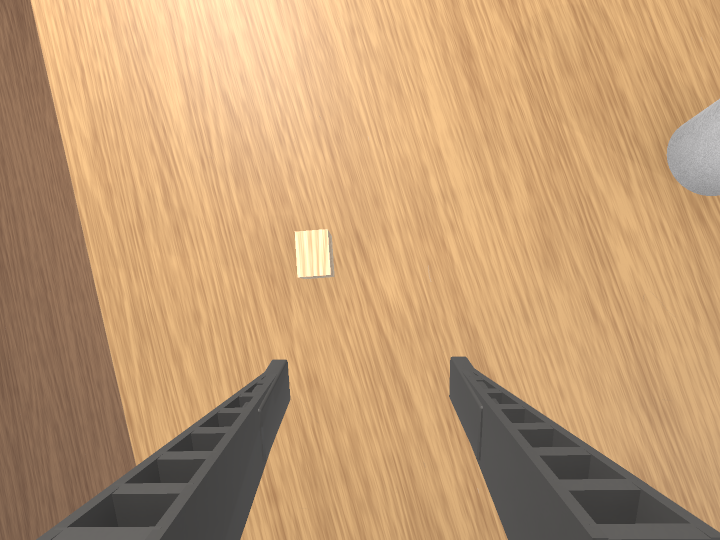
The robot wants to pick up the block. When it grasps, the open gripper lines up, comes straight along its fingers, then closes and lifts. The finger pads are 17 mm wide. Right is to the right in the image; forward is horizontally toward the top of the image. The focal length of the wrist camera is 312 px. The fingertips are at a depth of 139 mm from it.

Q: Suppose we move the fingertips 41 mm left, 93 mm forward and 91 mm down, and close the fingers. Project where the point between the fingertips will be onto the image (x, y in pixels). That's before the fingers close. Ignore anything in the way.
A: [313, 220]

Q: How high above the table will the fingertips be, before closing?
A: 14 mm

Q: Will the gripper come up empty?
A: No

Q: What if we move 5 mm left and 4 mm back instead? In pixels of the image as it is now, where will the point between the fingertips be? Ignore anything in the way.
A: [358, 388]

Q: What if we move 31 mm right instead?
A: [439, 379]

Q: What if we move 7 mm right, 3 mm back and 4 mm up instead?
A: [386, 388]

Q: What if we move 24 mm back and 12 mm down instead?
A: [368, 422]

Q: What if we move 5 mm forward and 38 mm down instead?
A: [368, 352]

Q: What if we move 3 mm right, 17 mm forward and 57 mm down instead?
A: [373, 326]

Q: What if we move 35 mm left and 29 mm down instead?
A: [303, 363]

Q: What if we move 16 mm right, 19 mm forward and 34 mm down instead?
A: [396, 327]
